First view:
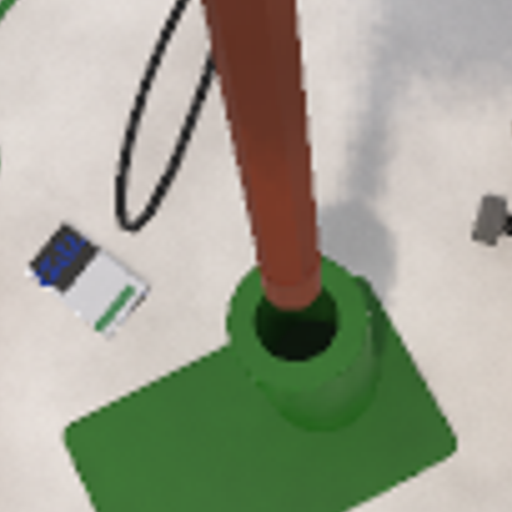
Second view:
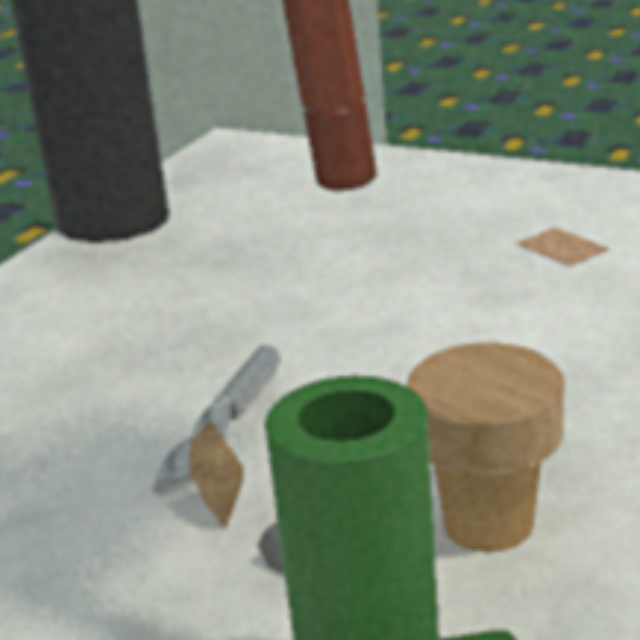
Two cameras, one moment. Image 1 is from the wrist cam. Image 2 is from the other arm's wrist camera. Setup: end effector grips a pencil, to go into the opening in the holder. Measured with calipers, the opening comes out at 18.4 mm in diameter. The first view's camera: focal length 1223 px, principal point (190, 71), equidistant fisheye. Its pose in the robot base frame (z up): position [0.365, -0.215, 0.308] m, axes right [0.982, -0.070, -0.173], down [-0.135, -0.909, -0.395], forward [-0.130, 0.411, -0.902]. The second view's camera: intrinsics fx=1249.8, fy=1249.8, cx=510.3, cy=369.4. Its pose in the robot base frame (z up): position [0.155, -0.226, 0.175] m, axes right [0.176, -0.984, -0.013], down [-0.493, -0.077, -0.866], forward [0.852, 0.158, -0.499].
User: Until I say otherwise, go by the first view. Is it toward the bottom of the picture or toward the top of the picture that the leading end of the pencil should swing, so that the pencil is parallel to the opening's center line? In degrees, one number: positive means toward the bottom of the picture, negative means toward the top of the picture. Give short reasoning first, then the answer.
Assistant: Leading end at (292, 283)
50 mm back along its center line: (273, 161)
If it were straight, that would be at (258, 200)
The difference has a component of 38.4 px toward the top of the picture
At about 6.72 px/mm, that's 38.4 / 6.72 = 5.7 mm
Its tail end leans asin(5.7 / 50) = 7° that way, so its leading end points toward the bottom of the picture
=> -7
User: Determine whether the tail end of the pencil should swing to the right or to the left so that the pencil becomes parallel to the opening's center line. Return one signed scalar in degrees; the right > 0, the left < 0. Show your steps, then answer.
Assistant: Leading end at (292, 283)
50 mm back along its center line: (273, 161)
If it were straight, that would be at (258, 200)
The difference has a component of 15.9 px to the right
At about 7.06 px/mm, that's 15.9 / 7.06 = 2.3 mm
Its tail end leans asin(2.3 / 50) = 3° that way, so its leading end points to the left
=> -3
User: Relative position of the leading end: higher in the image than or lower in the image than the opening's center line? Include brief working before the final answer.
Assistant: Leading end at (292, 283), opening at (296, 320)
Gap along the axis ≈ 45.4 mm
Pushed straight in, it lands at (312, 332)
Its miss has a component of 12.7 px toward the bottom of the picture
Scale that way ≈ 4.54 px/mm
Offset = 12.7 / 4.54 = 2.8 mm
=> lower
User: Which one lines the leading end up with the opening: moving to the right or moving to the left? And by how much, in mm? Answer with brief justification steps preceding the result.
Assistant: Leading end at (292, 283), opening at (296, 320)
Gap along the axis ≈ 45.4 mm
Pushed straight in, it lands at (312, 332)
Its miss has a component of 15.6 px to the right
Scale that way ≈ 4.65 px/mm
Offset = 15.6 / 4.65 = 3.4 mm
=> left, 3.4 mm
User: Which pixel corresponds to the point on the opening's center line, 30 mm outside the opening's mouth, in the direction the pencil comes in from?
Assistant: (282, 288)
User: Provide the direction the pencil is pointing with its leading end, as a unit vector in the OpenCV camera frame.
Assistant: [0.13, 0.50, 0.86]
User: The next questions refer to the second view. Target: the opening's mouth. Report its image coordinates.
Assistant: (346, 414)
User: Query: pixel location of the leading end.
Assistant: (348, 183)
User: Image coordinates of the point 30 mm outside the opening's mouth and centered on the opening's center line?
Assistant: (333, 270)
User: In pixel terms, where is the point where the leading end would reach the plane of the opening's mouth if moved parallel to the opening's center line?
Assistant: (366, 407)
